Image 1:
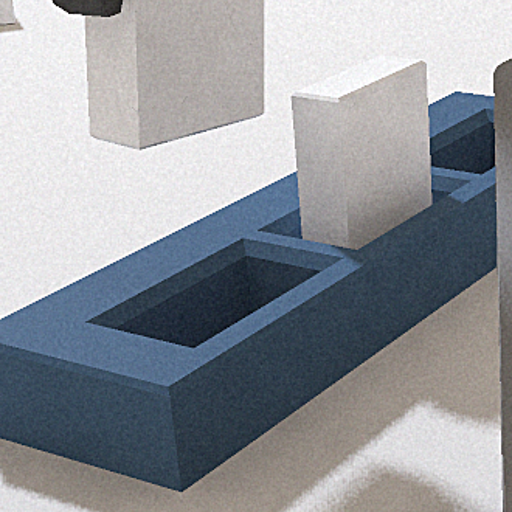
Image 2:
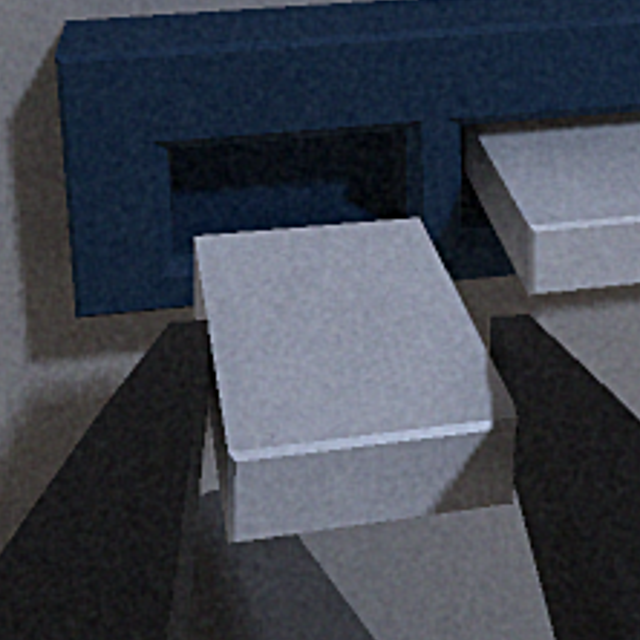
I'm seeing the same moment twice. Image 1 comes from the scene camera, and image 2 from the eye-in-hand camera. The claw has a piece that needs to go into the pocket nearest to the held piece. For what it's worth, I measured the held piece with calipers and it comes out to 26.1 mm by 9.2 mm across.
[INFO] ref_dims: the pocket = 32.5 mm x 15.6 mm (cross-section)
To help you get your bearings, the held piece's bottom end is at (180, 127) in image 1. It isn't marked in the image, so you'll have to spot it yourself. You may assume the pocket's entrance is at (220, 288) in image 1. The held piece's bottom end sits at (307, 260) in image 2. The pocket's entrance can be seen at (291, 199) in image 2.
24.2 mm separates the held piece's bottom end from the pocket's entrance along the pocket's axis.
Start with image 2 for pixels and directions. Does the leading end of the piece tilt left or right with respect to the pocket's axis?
Left
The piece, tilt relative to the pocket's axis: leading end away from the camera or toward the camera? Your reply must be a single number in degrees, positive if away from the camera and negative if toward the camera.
-4
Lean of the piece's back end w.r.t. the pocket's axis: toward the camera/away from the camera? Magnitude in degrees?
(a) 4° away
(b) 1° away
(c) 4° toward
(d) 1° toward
a
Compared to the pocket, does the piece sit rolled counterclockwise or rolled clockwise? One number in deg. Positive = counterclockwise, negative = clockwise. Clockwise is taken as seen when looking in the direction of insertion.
-3
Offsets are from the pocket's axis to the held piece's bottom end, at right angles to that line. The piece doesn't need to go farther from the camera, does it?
Yes, it does.
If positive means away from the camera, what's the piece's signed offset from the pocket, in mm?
-4 mm
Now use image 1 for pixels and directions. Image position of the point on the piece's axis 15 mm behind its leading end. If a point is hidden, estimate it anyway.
(178, 22)
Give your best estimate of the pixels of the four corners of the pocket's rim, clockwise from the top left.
(105, 319), (245, 243), (326, 260), (191, 340)
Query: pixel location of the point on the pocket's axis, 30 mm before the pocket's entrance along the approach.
(199, 91)
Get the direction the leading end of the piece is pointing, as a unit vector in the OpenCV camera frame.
[-0.06, 0.92, 0.39]
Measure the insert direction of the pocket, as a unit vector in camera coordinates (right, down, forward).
[0.02, 0.91, 0.42]
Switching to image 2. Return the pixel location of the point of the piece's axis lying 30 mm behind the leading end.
(362, 434)
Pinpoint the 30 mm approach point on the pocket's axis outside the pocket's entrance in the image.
(313, 320)
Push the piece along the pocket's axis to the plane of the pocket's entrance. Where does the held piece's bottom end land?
(290, 170)
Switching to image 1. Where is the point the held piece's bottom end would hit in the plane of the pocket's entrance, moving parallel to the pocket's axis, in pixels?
(198, 283)
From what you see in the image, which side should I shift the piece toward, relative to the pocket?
The right
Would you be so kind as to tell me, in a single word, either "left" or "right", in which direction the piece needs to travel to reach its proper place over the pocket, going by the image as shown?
right
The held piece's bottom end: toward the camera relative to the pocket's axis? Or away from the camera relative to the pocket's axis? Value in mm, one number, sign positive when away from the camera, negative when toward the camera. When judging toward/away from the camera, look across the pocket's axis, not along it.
3
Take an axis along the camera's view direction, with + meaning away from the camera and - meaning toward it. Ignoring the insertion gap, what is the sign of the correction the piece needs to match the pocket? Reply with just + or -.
-
